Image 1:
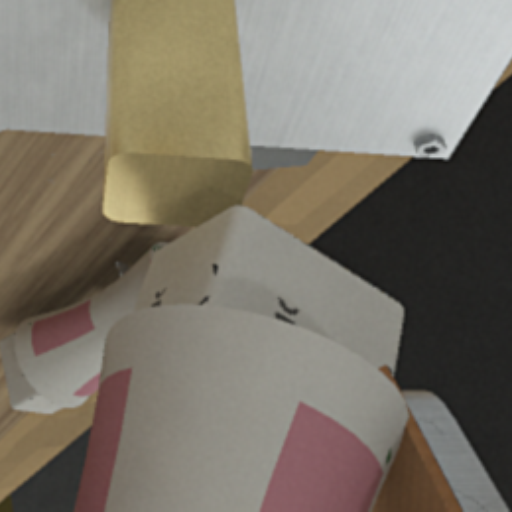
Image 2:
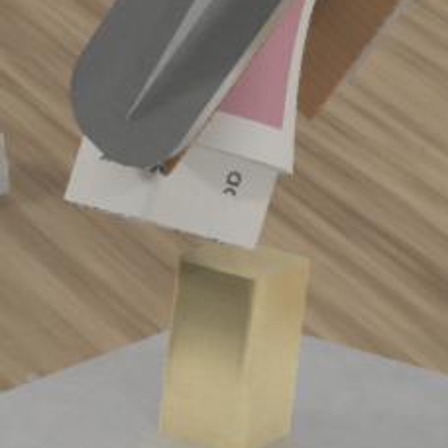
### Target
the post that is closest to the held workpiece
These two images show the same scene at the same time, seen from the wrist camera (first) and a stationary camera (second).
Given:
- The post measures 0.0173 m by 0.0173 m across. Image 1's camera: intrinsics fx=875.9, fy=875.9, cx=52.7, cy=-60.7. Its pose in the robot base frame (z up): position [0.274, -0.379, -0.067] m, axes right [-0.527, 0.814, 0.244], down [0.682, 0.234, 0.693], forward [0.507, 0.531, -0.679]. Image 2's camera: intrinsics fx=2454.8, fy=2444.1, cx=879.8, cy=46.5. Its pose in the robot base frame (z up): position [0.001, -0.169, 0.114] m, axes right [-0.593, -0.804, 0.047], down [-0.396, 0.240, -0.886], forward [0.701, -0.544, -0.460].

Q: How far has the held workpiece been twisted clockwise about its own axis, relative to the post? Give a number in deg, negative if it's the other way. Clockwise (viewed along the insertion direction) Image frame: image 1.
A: 22

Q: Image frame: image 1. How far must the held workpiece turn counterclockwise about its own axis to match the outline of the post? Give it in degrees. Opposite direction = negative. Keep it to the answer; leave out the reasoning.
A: 22

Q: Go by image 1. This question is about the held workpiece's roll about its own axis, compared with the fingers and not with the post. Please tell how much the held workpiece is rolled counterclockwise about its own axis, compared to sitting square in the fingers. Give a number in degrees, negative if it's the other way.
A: -24

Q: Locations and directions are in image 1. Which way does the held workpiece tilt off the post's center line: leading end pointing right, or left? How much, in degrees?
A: right, 20°

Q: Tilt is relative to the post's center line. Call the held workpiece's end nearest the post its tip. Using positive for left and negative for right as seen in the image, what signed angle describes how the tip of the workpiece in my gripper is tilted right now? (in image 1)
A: -20°

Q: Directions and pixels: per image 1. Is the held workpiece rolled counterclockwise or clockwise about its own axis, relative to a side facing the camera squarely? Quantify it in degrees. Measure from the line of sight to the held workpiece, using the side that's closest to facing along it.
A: clockwise, 26°

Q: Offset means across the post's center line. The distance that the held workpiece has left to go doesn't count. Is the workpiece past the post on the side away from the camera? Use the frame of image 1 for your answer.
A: Yes

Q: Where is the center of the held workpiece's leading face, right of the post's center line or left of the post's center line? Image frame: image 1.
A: right

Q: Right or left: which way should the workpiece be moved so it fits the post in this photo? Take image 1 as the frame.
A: left

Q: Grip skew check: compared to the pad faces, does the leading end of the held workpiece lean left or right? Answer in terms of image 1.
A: right

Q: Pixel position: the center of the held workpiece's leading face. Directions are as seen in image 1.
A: (270, 278)

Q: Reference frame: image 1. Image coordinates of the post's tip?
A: (174, 192)

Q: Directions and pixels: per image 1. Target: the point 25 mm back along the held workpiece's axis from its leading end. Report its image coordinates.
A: (212, 486)

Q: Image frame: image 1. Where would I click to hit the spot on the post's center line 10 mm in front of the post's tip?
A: (177, 270)

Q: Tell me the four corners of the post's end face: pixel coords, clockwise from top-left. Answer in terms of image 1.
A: (109, 151), (256, 160), (233, 229), (101, 220)

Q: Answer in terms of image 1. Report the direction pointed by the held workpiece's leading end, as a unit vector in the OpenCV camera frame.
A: [0.41, -0.66, 0.64]

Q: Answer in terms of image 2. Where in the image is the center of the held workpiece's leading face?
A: (159, 226)

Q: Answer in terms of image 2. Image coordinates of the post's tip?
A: (244, 258)

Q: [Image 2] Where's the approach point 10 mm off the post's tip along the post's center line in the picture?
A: (251, 202)

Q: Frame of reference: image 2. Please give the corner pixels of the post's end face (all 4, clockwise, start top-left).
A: (171, 257), (231, 237), (316, 260), (259, 281)

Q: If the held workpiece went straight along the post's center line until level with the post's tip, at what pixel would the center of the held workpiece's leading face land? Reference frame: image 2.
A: (155, 262)

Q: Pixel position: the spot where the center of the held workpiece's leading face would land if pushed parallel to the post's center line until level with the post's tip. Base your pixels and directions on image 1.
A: (265, 232)

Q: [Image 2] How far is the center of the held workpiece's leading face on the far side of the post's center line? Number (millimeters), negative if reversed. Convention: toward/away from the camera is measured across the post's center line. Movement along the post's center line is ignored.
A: -6.0
